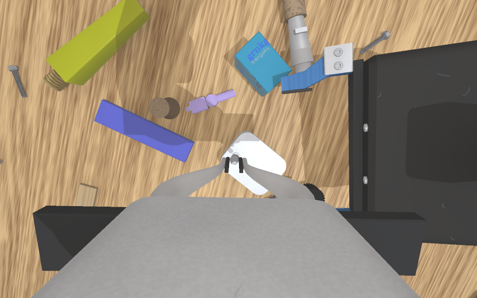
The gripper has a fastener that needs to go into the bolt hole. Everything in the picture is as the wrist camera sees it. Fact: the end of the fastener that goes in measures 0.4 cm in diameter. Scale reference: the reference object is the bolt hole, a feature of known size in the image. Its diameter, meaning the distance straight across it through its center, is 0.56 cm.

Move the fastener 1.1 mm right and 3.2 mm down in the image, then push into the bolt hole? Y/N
No. Swing the fastener's back end 5 degrees down in the image, pivoting on its leading end. Then make that move, and push it straight in.
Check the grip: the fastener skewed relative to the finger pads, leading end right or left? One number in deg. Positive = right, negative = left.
+1
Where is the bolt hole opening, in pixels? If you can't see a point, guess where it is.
(236, 157)
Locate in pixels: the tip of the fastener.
(234, 156)
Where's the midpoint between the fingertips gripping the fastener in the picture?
(234, 159)
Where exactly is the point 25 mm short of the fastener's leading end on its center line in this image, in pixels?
(234, 159)
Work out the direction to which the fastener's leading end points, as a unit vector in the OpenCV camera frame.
[0.00, -0.10, 1.00]
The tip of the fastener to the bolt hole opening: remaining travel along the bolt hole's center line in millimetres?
Can't tell exactly from nearly end-on: probably 0 to 17 mm. A side view would settle it.
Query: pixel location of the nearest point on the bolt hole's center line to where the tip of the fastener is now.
(236, 159)
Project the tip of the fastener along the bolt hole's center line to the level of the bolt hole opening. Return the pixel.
(234, 153)
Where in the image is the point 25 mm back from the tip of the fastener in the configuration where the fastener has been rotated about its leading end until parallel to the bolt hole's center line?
(234, 162)
